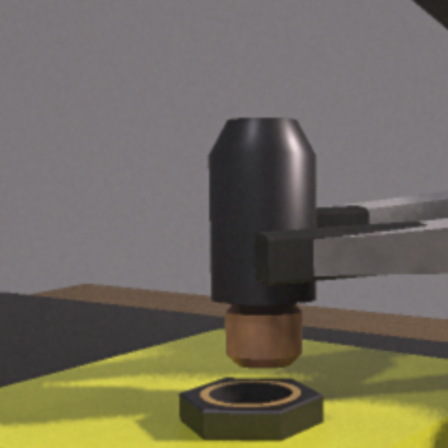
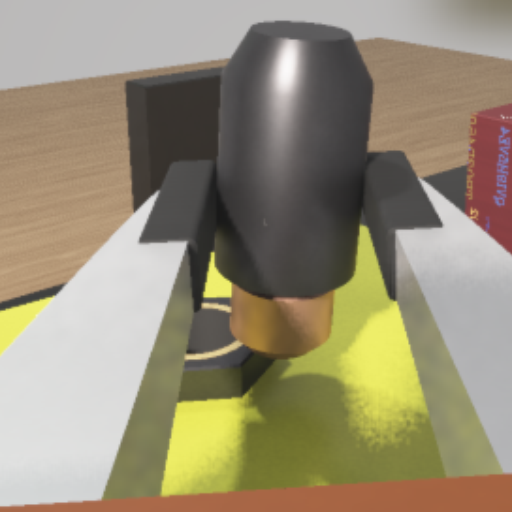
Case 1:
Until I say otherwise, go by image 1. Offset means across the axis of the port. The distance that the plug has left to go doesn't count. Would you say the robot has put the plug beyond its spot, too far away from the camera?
Yes

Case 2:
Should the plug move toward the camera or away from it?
toward

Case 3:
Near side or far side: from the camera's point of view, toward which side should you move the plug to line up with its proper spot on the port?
Near side

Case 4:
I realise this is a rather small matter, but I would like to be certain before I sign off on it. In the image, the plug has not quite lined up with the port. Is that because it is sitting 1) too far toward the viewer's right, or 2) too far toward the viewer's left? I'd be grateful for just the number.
1

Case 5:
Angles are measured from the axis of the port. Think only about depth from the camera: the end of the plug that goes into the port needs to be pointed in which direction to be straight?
Away from the camera

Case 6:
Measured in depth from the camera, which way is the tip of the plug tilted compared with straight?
Toward the camera

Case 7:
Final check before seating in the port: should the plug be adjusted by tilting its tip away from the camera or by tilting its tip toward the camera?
It should be adjusted by tilting its tip 5° away from the camera.
